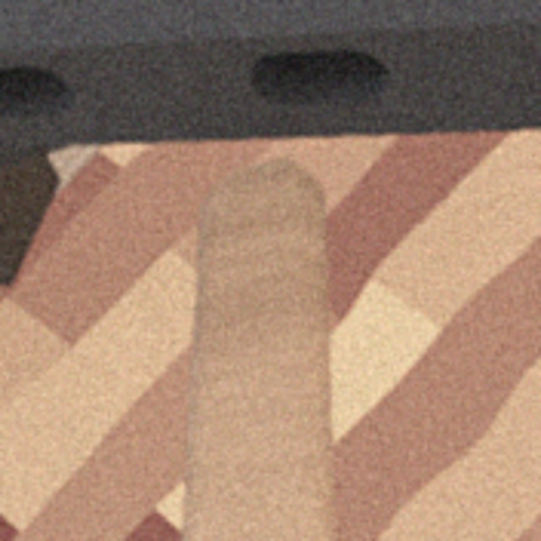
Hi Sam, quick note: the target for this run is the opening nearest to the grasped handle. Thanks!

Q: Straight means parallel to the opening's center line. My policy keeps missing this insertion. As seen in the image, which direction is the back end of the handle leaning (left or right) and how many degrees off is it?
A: Right, 9.0 degrees

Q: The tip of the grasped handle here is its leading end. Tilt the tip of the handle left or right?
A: Right

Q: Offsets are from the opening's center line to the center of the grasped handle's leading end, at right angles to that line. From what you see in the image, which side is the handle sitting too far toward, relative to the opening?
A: The left

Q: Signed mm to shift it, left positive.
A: -2.4 mm

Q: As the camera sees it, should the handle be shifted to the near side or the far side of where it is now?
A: the near side

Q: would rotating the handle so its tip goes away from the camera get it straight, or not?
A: no

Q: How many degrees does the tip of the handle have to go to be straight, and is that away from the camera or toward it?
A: 16.6°, toward the camera
